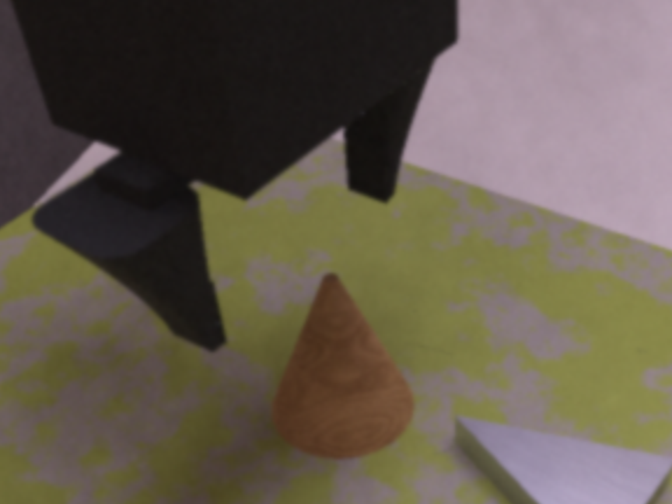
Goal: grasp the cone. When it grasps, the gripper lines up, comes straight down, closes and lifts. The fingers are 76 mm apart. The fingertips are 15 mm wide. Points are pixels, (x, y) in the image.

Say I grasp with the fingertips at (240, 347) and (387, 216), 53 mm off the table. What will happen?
It's held firmly, and lifts cleanly.
